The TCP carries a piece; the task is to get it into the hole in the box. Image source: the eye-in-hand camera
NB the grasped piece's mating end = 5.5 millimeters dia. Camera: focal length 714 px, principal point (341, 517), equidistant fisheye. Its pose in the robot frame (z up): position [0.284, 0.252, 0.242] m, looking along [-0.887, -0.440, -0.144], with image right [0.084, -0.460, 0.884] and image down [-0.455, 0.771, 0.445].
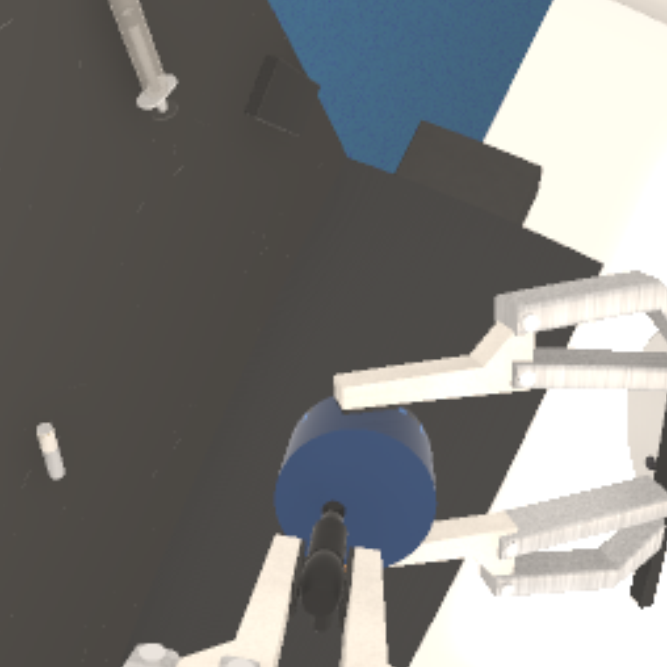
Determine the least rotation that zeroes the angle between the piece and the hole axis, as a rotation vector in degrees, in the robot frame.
[0, 0, 0]

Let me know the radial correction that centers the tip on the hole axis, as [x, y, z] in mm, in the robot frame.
[1.0, -0.7, -0.2]

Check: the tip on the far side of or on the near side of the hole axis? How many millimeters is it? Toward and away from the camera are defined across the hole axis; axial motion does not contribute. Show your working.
Tip at (331, 520), hole at (333, 511)
Gap along the axis ≈ 2.3 mm
Pushed straight in, it lands at (332, 515)
Its miss has a component of 4.3 px to the far side
Scale that way ≈ 3.46 px/mm
Offset = 4.3 / 3.46 = 1.2 mm
Answer: far side, 1.2 mm

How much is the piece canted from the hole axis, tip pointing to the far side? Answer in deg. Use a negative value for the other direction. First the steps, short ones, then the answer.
If it were straight, the piece would be seen about 30° from end-on
It's seen about 30° from end-on
Its back end leans 30 - 30 = 0°
Answer: 0
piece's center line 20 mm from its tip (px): (325, 564)
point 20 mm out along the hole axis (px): (327, 554)
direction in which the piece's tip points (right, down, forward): [0.06, -0.49, 0.87]
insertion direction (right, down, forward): [0.06, -0.49, 0.87]
